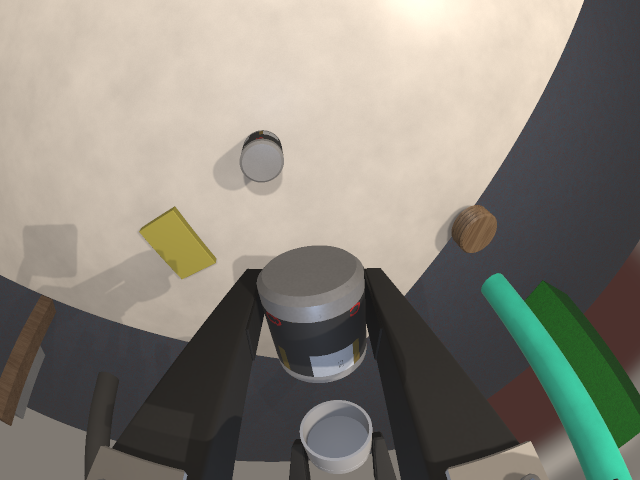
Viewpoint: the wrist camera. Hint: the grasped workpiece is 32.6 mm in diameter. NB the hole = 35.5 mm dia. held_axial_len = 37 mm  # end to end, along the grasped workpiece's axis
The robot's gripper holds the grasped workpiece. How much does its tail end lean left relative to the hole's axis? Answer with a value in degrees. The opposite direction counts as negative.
0
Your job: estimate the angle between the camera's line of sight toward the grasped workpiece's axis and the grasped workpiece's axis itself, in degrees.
42°
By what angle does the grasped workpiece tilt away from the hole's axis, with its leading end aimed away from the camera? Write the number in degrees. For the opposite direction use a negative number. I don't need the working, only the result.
0
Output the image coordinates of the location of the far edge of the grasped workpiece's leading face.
(318,326)
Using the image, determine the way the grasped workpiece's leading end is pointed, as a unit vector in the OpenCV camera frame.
[0.12, 0.90, 0.43]
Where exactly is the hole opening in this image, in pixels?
(335,428)
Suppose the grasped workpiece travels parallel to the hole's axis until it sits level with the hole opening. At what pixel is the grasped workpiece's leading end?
(335,426)
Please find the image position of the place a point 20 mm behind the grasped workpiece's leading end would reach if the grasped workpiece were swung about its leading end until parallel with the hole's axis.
(316,311)
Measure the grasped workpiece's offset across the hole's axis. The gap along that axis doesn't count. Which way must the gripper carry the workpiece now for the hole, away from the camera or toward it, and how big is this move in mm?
Toward the camera, 1.3 mm.
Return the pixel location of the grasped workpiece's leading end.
(322,351)
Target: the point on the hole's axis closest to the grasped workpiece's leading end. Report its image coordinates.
(322,353)
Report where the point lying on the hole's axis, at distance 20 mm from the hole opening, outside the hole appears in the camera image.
(332,411)
